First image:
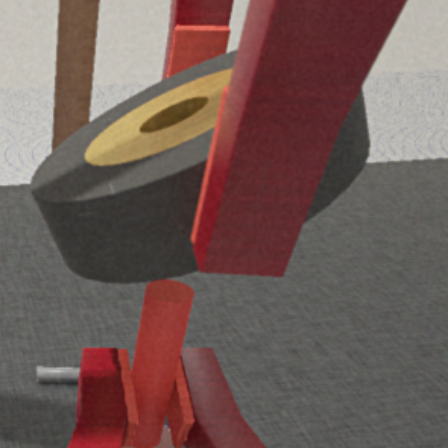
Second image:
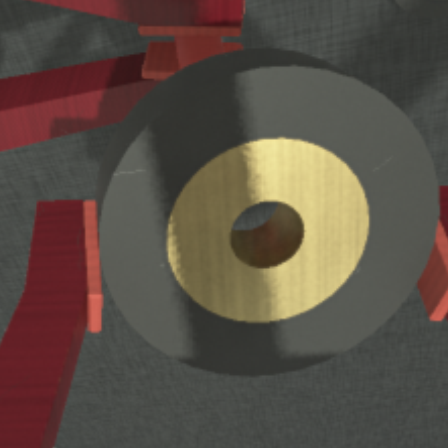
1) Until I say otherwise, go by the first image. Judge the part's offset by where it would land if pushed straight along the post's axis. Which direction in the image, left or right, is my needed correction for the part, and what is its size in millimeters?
Left, 1.9 mm
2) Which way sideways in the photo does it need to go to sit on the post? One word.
left
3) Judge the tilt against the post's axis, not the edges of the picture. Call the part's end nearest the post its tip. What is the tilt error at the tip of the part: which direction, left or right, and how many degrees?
Right, 26.7°
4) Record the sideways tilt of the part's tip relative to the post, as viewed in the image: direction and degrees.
Right, 26.7°
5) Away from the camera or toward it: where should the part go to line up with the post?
Toward it
